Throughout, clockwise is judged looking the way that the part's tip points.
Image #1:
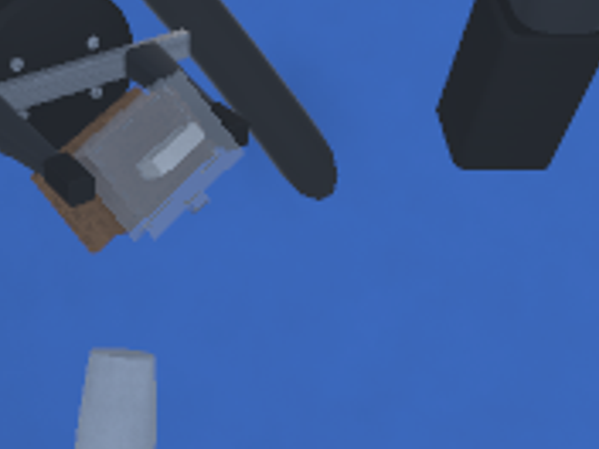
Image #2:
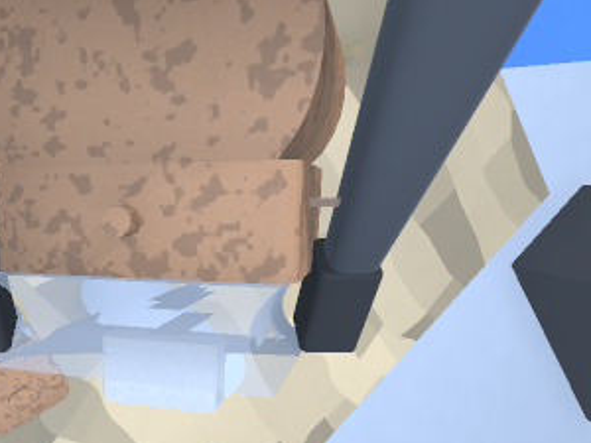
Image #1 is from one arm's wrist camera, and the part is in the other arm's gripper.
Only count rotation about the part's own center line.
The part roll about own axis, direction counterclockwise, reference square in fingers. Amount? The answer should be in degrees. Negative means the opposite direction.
-21
